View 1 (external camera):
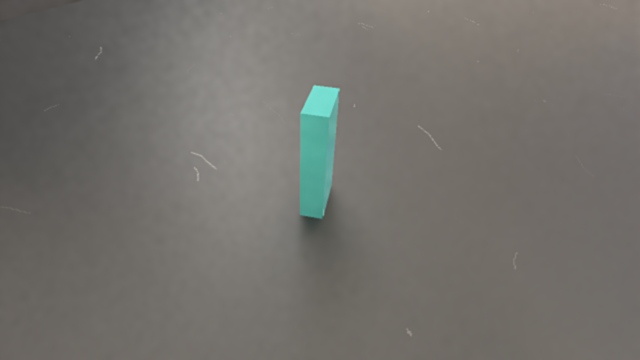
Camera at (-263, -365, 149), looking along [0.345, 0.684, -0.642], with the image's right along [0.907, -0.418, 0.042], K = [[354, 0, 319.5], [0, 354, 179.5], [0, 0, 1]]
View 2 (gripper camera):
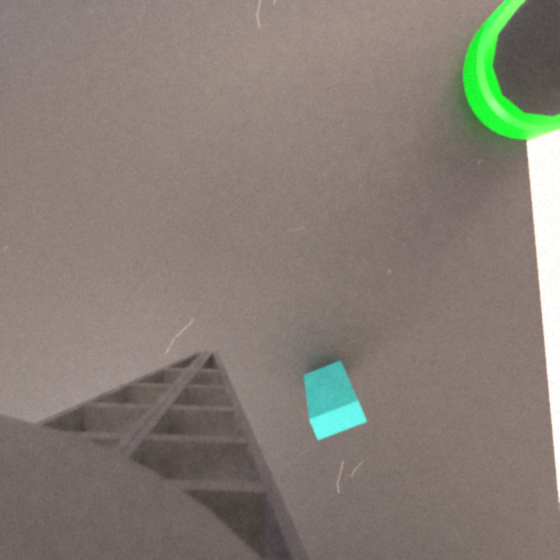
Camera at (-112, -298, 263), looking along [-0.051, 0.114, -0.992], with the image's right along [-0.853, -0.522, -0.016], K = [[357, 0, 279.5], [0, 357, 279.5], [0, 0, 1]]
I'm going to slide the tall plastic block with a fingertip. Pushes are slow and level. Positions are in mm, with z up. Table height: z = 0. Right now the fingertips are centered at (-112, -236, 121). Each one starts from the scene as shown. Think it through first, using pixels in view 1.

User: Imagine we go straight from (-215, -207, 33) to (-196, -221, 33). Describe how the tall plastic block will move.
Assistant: Center of mass: (318, 155)
Path: (272, 149) to (312, 155)
The push is 33 mm up, and the edge of the base is 7 mm past the center of mass.
Tipping takes table friction over about 0.2, and most tables have more.
Answer: It starts to tip over.

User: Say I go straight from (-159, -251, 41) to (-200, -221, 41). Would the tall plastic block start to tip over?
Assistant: Center of mass: (318, 155)
Path: (401, 158) to (306, 144)
The push is 41 mm up, and the edge of the base is 7 mm past the center of mass.
Tipping takes table friction over about 0.2, and most tables have more.
Answer: Yes.
